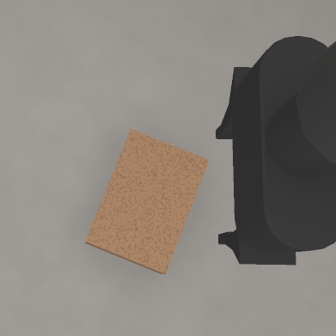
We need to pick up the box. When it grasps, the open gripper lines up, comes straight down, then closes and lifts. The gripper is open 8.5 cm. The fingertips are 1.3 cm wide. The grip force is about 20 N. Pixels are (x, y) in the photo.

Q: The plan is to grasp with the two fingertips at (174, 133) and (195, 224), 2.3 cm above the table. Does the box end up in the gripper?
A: No.
